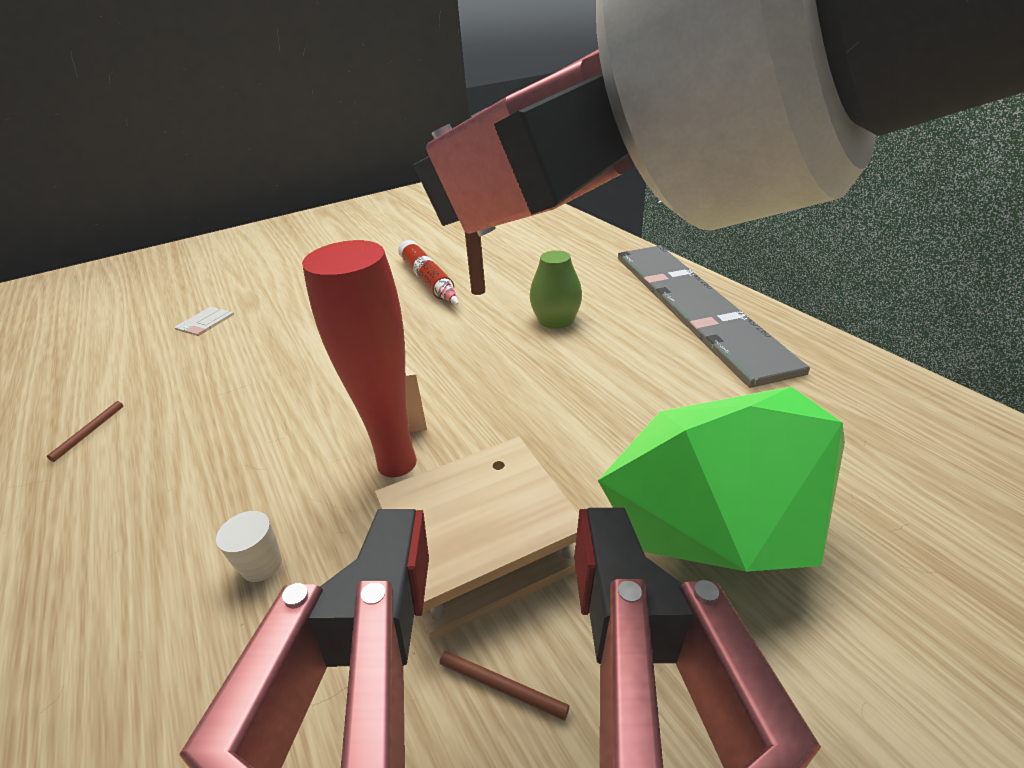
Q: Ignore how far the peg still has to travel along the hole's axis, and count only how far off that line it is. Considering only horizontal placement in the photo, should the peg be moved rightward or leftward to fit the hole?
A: It should be moved rightward.

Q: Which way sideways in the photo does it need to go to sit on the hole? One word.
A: right

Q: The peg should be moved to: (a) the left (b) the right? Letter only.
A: b

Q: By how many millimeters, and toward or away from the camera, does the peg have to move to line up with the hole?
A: 4 mm away from the camera.

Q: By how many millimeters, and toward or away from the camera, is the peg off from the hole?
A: 4 mm toward the camera.

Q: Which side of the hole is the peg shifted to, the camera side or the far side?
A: The camera side, 4 mm.
